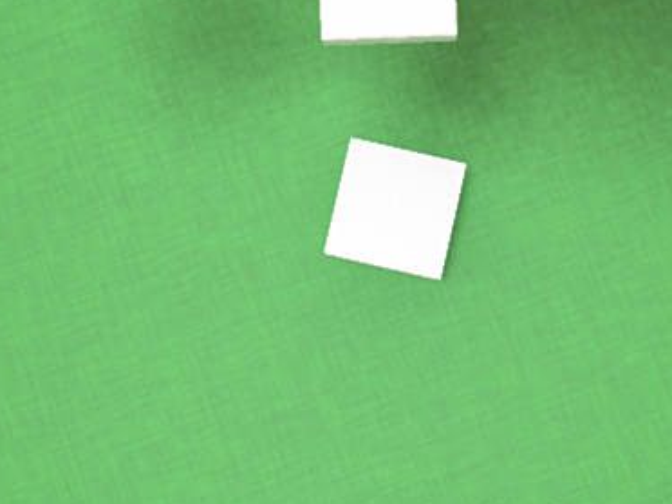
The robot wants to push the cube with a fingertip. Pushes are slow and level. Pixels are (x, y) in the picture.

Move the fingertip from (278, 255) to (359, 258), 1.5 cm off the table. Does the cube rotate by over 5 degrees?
Yes
